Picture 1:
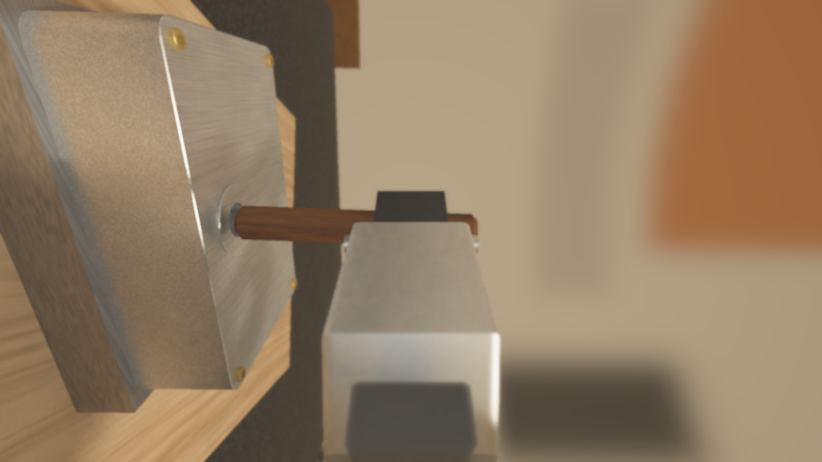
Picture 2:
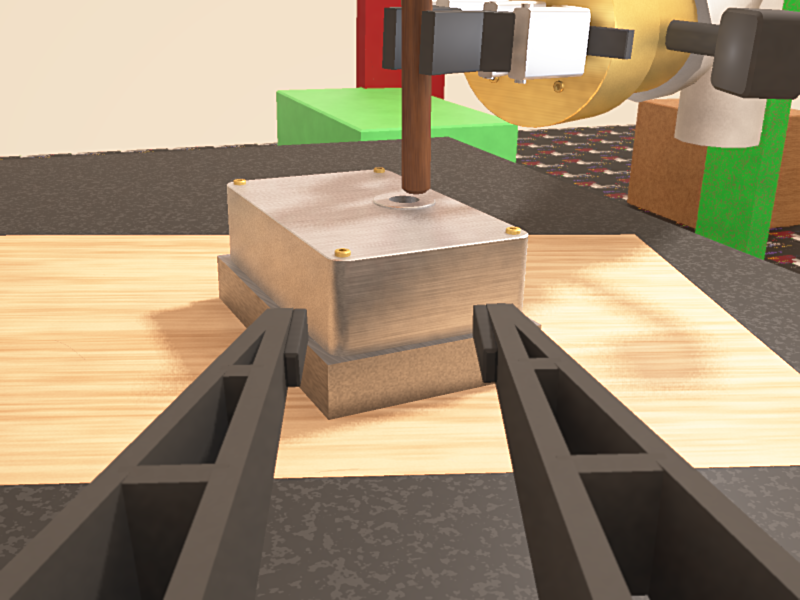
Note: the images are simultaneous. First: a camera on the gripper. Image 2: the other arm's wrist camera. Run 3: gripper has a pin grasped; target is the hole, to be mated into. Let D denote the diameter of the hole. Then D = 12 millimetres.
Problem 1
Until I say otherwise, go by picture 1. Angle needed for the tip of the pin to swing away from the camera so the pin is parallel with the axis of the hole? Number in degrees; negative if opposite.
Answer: 1
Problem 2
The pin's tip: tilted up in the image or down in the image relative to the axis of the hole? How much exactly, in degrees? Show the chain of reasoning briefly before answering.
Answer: Tip at (239, 222)
50 mm back along its center line: (389, 227)
If it were straight, that would be at (389, 225)
The difference has a component of 2.8 px down in the image
At about 2.97 px/mm, that's 2.8 / 2.97 = 0.9 mm
Its tail end leans asin(0.9 / 50) = 1° that way, so its tip points up in the image
So: Up, 1°
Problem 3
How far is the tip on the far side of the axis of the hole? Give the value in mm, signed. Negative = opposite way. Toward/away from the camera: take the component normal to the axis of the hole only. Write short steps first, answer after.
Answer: Picture 1: tip at (239, 222), hole at (237, 219)
Picture 2: tip at (415, 192), hole at (404, 199)
Let g be the gap along the axis, d the offset away from picture 1's camera, and s the offset downward in picture 1
s ≈ 0.9 mm
In picture 1 it looks 0.4 mm out along the axis: 0.91 g + 0.42 d = 0.4
In picture 2 it looks 4.6 mm across the axis (right is positive): -0.99 d - 0.13 s = 4.6
Solving: g = 2.6 mm, d = -4.8 mm
So: -4.8
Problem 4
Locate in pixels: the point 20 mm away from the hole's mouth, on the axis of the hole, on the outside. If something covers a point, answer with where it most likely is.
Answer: (296, 220)
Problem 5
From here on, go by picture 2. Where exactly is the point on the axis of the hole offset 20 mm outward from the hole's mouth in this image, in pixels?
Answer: (405, 148)
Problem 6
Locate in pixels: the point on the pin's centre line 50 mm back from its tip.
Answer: (416, 60)
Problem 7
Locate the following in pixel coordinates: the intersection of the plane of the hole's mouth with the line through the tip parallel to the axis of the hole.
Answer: (415, 198)
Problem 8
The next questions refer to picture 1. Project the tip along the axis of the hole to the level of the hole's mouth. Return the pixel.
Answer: (231, 222)
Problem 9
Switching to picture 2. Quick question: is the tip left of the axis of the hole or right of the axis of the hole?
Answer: Right
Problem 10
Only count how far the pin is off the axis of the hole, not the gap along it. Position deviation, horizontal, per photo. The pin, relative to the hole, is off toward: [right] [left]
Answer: Right
